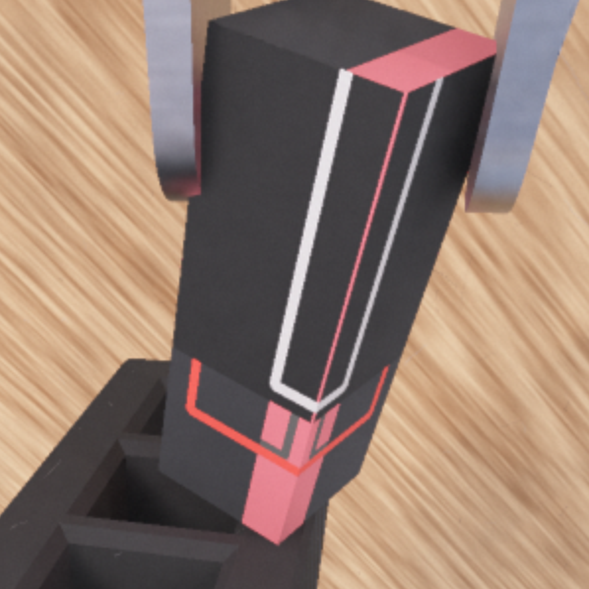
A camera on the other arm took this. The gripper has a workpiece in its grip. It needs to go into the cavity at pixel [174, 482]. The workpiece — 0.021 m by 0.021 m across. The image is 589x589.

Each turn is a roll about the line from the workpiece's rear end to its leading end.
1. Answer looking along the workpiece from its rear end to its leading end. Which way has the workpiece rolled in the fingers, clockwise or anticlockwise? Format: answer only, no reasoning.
clockwise
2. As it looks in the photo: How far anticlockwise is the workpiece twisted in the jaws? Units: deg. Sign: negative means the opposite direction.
-26
